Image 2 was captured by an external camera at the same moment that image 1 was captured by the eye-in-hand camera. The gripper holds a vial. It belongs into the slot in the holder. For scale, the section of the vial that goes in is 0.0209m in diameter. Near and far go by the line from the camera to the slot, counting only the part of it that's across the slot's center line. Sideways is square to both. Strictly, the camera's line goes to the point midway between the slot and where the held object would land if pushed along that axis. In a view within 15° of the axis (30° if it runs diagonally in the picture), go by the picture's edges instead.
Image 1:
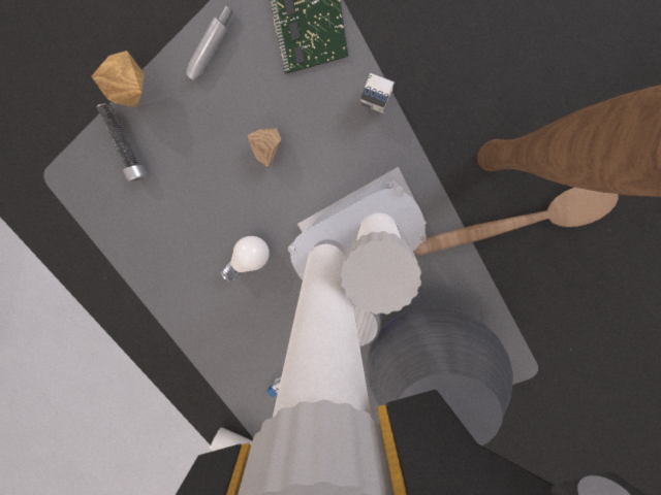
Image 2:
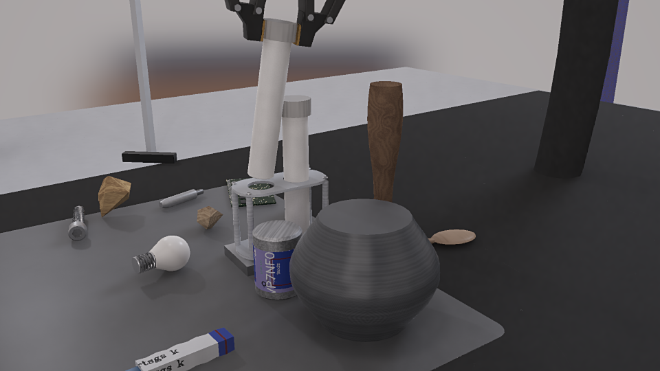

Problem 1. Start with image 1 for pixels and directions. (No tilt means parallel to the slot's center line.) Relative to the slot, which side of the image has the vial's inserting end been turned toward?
Left
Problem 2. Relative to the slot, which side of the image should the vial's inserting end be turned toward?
Right
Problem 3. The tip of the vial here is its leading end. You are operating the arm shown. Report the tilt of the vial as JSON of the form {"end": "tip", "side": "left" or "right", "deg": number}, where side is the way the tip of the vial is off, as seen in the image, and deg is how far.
{"end": "tip", "side": "left", "deg": 8}
